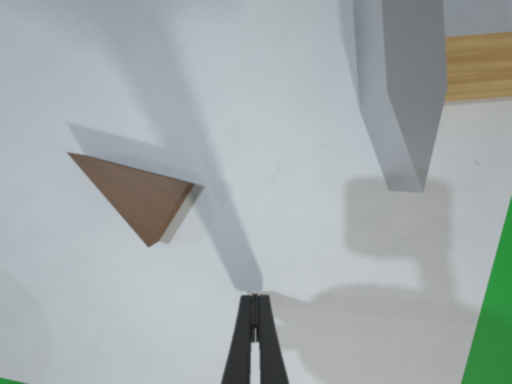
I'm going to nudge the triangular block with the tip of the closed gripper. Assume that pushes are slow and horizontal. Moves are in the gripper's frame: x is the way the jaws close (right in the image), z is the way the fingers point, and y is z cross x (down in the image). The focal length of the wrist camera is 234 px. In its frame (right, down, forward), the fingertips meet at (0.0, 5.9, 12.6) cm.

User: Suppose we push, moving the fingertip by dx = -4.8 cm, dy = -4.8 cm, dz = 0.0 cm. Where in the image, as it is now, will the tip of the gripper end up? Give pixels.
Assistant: (163, 213)

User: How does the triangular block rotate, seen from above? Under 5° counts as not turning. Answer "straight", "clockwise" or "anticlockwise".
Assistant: straight

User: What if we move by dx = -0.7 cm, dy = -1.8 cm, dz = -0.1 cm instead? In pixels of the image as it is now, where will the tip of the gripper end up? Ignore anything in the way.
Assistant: (242, 269)

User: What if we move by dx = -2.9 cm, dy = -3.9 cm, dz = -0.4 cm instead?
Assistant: (197, 231)
